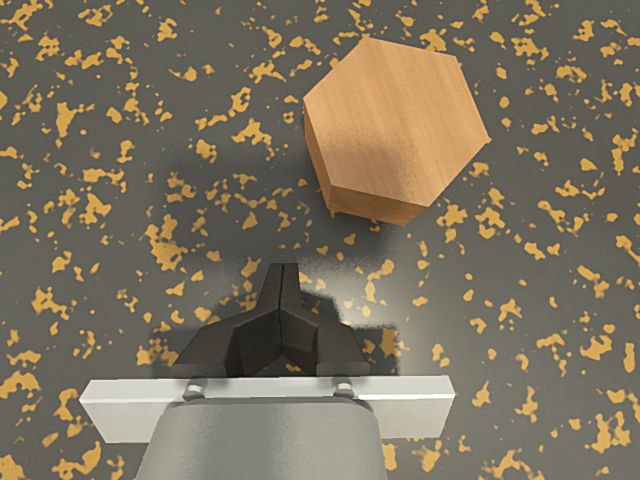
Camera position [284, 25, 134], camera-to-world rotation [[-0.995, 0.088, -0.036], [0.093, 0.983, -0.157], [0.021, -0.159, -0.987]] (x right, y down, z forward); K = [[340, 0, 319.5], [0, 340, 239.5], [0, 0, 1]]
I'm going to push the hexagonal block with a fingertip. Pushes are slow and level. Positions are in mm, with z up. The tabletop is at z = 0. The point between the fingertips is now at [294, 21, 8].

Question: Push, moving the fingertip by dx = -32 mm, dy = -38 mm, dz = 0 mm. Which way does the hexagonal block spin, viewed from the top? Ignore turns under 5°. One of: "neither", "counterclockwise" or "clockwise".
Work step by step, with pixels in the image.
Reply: The push goes from [285, 287] to [359, 180].
In the image, it goes mostly up.
The center of mass is at [386, 139]. Projected to the push's height, it's at [382, 147].
The push's line passes through the center of mass.
Pushing up, through the center of mass, slides it with almost no turn.
Answer: neither
